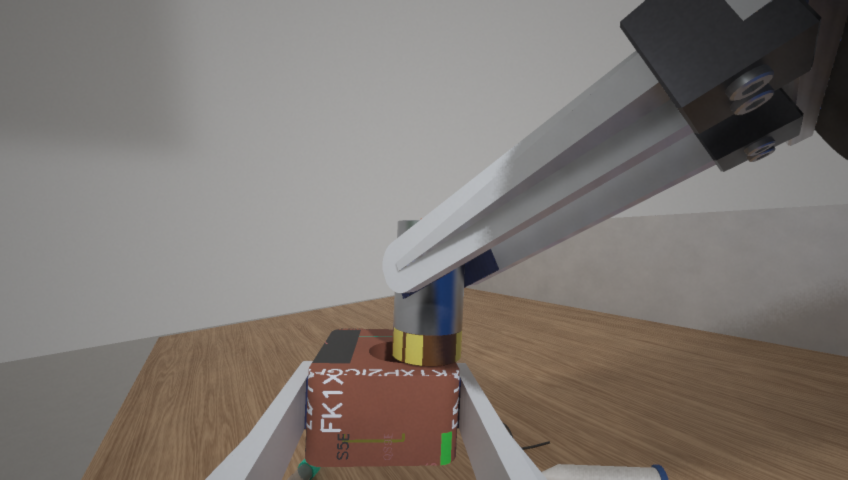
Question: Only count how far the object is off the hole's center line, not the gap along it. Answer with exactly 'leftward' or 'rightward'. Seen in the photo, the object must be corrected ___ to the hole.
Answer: leftward
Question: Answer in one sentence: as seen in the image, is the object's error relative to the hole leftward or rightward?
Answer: Its error is rightward.
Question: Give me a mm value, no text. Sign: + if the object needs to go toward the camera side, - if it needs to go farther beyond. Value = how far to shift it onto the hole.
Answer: -5.5
